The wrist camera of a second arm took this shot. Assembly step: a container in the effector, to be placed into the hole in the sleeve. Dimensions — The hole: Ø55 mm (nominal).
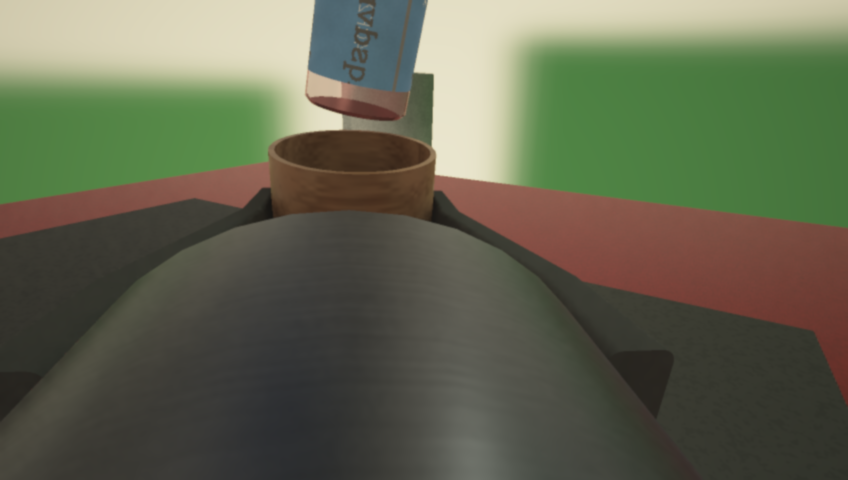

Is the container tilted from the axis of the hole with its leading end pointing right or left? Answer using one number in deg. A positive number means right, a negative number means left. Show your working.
Leading end at [355, 108]
30 mm back along its center line: [366, 37]
If it were straight, that would be at [355, 35]
The difference has a component of 10.8 px right
At about 2.37 px/mm, that's 10.8 / 2.37 = 4.6 mm
Its tail end leans asin(4.6 / 30) = 9° that way, so its leading end points left
=> -9

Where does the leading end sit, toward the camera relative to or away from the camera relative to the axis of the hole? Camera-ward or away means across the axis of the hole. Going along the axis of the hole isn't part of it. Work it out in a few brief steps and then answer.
Leading end at [355, 108], hole at [354, 148]
Gap along the axis ≈ 4.9 mm
Pushed straight in, it lands at [355, 118]
Its miss has a component of 29.2 px away from the camera
Scale that way ≈ 0.57 px/mm
Offset = 29.2 / 0.57 = 51.2 mm
=> away
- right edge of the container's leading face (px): [400, 116]
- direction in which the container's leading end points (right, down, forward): [-0.21, 0.89, 0.41]
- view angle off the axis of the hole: 75°
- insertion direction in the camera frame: [-0.06, 0.90, 0.43]
